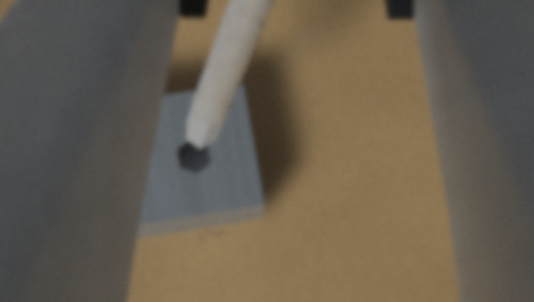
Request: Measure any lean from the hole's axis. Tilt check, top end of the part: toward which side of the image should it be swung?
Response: Left

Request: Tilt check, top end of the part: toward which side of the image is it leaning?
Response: Right

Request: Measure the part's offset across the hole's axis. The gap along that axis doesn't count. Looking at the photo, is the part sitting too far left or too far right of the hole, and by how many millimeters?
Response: Too far right, 0.6 mm

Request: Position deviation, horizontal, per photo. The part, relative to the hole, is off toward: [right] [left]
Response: Right

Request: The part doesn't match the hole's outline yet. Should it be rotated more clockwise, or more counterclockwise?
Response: It should be rotated more counterclockwise.

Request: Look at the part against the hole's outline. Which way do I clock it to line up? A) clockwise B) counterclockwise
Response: B

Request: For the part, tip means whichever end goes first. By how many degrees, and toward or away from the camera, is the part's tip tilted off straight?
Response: 2 degrees, toward the camera.

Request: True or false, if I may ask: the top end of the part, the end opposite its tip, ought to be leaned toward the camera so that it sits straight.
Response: True

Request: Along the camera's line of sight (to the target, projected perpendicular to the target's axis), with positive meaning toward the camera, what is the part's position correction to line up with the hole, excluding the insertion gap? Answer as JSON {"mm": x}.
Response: {"mm": -0.7}

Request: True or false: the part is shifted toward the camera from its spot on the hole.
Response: True
